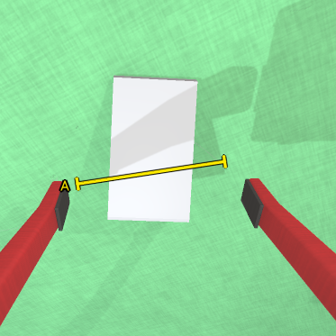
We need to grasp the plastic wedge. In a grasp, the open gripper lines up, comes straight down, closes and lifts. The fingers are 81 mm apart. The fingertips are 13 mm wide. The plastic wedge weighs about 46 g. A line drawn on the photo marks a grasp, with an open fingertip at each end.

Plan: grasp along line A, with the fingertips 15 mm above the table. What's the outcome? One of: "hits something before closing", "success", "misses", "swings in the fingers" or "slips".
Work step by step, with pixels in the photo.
Open fingertips: [77, 183] and [224, 161]
Way in: clear.
The fingers overlap it by 16 mm from their tips.
Width at the pads: 45 mm
Once gripped, the pads press on it about 15° from head-on.
Weight: about 46 g
Center of mass: [149, 158], 8 mm horizontally from the middle of where it's gripped
The pads can hold that.
Answer: success
